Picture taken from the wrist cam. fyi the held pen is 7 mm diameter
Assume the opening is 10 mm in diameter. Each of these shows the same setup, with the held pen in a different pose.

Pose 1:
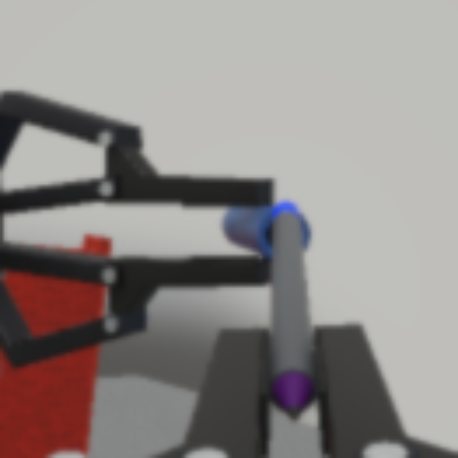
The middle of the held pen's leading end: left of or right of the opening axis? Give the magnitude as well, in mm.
left, 1.1 mm

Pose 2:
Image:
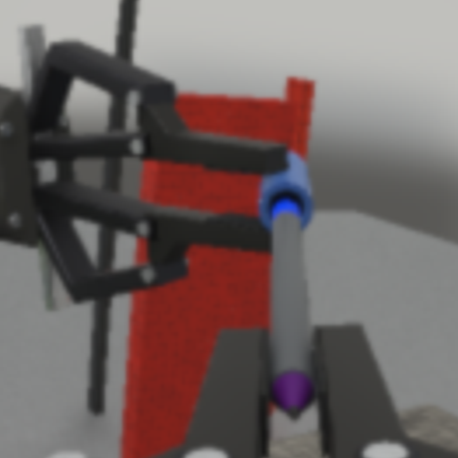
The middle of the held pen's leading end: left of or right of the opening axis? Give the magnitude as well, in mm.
0.0 mm

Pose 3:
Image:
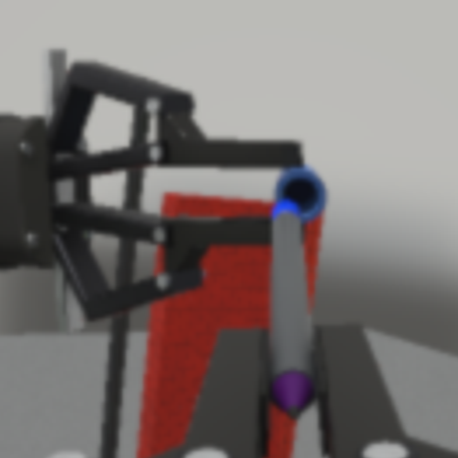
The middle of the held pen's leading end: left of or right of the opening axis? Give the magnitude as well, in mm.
left, 3.8 mm
